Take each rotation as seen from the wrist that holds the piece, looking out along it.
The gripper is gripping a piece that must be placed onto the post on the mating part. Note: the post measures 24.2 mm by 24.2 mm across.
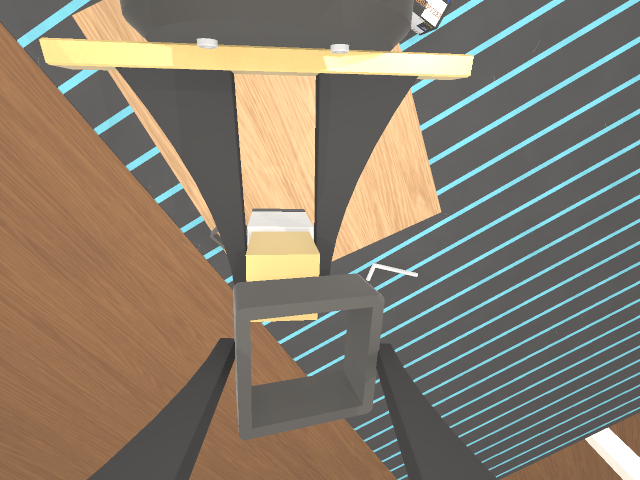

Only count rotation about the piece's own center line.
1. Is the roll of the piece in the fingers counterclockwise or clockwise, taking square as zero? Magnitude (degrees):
clockwise, 0.1°
